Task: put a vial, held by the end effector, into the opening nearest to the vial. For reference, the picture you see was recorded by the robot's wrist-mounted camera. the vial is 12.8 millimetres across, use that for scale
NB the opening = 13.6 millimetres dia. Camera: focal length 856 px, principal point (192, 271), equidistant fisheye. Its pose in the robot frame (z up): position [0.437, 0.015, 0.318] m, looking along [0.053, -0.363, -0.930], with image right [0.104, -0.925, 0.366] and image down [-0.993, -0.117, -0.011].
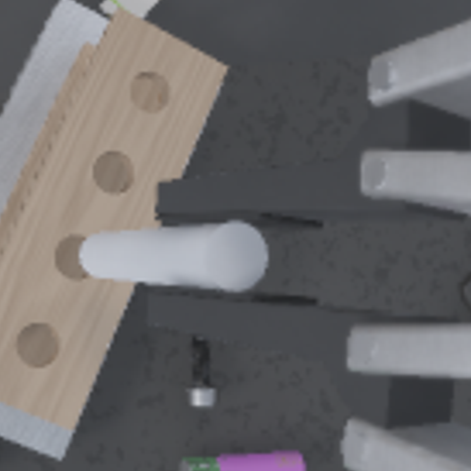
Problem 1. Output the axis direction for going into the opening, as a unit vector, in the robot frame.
[0.00, 0.00, -1.00]

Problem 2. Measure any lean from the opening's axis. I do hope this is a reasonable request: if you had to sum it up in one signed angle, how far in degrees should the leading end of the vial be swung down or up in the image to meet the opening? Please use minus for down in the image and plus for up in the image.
-1.8°

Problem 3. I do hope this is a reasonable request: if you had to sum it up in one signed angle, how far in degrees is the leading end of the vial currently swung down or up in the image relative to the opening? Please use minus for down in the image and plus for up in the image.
+1.8°

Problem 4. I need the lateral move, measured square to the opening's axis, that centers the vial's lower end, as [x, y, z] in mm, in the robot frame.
[-0.6, 3.3, 0.0]

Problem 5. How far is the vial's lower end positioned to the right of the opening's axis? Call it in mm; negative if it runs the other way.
3.3

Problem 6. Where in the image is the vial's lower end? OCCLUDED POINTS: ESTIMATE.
(100, 255)

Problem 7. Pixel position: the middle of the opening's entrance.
(76, 257)

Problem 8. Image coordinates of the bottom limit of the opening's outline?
(76, 280)

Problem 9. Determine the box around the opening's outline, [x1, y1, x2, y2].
[54, 235, 97, 280]

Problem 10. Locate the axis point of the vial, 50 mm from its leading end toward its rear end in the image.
(158, 255)

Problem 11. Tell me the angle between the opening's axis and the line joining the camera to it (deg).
13.8°

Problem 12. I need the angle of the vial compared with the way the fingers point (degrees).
16.5°

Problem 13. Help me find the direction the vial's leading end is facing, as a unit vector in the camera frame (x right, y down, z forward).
[-0.37, -0.02, 0.93]

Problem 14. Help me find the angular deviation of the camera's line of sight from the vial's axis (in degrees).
15.5°

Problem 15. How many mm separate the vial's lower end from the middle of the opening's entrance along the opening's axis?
Can't tell exactly from nearly end-on: probably 0 to 24 mm. A side view would help.

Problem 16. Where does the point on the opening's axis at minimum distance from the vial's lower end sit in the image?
(89, 256)

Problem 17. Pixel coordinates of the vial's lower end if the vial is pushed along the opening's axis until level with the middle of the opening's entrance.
(86, 256)
